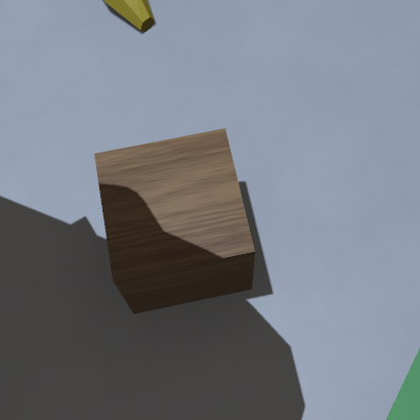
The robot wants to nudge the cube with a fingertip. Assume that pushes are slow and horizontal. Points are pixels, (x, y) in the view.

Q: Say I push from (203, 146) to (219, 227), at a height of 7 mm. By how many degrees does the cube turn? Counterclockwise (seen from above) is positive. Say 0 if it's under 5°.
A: -35
